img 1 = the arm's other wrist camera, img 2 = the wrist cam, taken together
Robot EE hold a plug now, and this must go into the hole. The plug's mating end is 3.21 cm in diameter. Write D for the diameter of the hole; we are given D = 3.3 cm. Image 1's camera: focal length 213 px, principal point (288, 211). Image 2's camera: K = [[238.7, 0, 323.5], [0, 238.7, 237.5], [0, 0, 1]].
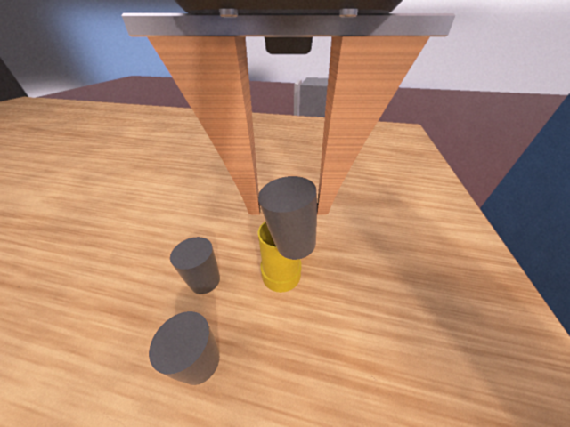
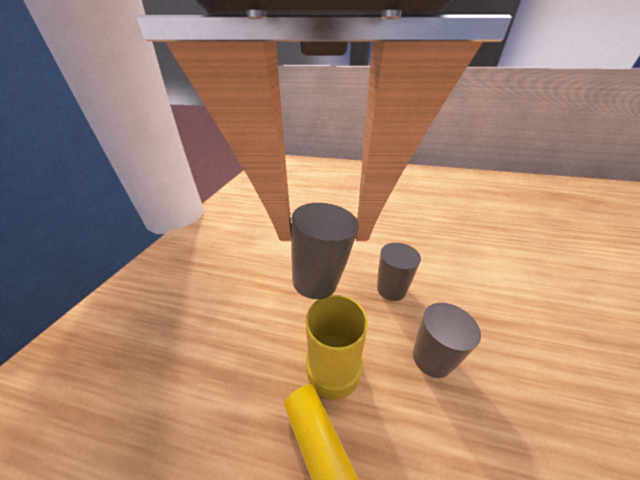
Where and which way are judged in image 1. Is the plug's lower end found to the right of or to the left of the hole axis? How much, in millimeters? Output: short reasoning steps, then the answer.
Bottom at (296, 243), hole at (279, 231)
Gap along the axis ≈ 9.5 mm
Pushed straight in, it lands at (295, 251)
Its miss has a component of 16.1 px to the right
Scale that way ≈ 1.28 px/mm
Offset = 16.1 / 1.28 = 12.6 mm
Answer: 12.6 mm right
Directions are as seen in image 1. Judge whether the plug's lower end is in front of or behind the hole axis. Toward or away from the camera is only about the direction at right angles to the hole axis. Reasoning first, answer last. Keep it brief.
Image 1: bottom at (296, 243), hole at (279, 231)
Image 2: bottom at (315, 280), hole at (336, 319)
Let g be the gap along the axis, d the offset away from image 1's camera, and s the offset to the right in image 1
s ≈ 12.6 mm
In image 1 it looks -9.0 mm out along the axis: 0.69 g + 0.72 d - 0.04 s = -9.0
In image 2 it looks 21.5 mm out along the axis: 0.55 g - 0.83 d - 0.08 s = 21.5
Solving: g = 9.4 mm, d = -20.9 mm
Answer: in front
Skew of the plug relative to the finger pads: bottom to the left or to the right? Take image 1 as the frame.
right
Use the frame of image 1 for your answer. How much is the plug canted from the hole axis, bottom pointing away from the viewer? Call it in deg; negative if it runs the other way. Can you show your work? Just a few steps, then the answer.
If it were straight, the plug would be seen about 40° from end-on
It's seen about 40° from end-on
Its upper end leans 40 - 40 = 0°
Answer: 0
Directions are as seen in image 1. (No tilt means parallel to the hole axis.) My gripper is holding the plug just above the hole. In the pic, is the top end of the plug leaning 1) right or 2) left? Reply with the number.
2
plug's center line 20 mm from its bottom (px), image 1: (292, 223)
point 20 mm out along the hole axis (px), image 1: (279, 213)
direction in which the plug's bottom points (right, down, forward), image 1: [0.14, 0.74, 0.66]
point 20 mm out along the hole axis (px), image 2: (337, 297)
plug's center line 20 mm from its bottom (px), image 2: (319, 256)
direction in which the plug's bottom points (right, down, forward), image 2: [-0.14, 0.79, 0.60]
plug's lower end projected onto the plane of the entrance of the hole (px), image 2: (315, 290)
